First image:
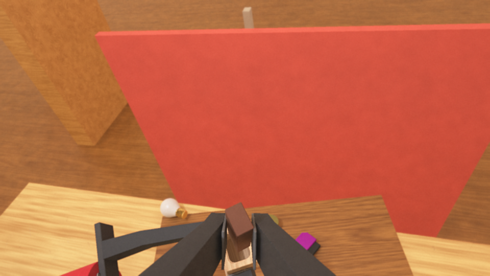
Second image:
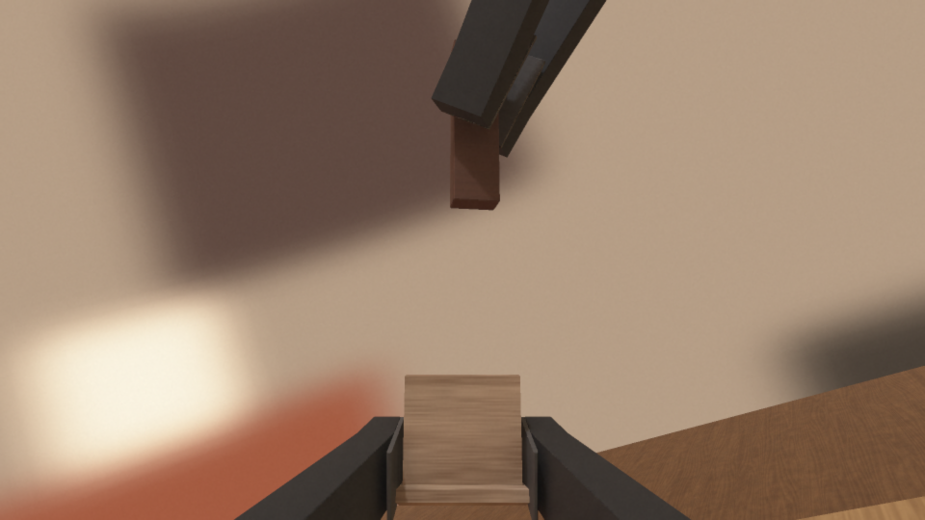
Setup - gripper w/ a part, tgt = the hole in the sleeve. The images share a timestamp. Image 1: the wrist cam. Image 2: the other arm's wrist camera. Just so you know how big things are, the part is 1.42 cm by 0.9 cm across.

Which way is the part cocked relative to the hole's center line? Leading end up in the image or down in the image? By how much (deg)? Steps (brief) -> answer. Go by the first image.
Leading end at (238, 238)
50 mm back along its center line: (239, 220)
If it were straight, that would be at (239, 220)
The difference has a component of 0.0 px up in the image
At about 2.07 px/mm, that's 0.0 / 2.07 = 0.0 mm
Its rear end leans asin(0.0 / 50) = 0° that way
Answer: 0°

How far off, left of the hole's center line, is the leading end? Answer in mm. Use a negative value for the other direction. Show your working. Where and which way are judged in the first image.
Leading end at (238, 238), hole at (237, 245)
Gap along the axis ≈ 51.8 mm
Pushed straight in, it lands at (238, 250)
Its miss has a component of 1.8 px right
Scale that way ≈ 1.29 px/mm
Offset = 1.8 / 1.29 = 1.4 mm
Answer: -1.4

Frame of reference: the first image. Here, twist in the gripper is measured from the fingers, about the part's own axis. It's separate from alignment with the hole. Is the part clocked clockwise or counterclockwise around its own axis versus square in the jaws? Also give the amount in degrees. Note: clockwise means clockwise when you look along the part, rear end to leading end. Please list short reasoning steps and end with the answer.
Across its leading end, its midline runs from (232, 242) to (245, 235)
Square in the fingers, that would run from (231, 238) to (246, 238)
So it's rolled about 27° counterclockwise
Answer: 27° counterclockwise

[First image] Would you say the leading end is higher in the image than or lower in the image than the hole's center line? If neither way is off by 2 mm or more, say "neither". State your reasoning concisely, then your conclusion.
Leading end at (238, 238), hole at (237, 245)
Gap along the axis ≈ 51.8 mm
Pushed straight in, it lands at (238, 250)
Its miss has a component of 4.7 px down in the image
Scale that way ≈ 1.36 px/mm
Offset = 4.7 / 1.36 = 3.5 mm
Answer: Lower

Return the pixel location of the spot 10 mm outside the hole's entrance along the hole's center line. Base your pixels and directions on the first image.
(237, 243)

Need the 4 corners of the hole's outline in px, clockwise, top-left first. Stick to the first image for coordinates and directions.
(222, 235), (243, 228), (251, 256), (230, 264)

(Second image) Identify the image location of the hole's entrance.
(462, 376)

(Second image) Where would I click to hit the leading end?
(474, 205)

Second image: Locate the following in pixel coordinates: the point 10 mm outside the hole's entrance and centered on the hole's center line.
(462, 341)

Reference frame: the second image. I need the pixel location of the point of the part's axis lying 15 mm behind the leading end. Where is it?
(474, 159)

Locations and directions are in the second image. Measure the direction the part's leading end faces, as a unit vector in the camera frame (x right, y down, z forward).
[0.00, 0.97, -0.23]

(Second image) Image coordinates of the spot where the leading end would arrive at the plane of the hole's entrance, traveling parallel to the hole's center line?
(475, 376)

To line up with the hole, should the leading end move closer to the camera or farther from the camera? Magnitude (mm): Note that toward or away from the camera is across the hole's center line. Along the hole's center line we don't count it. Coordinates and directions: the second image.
0.3 mm closer
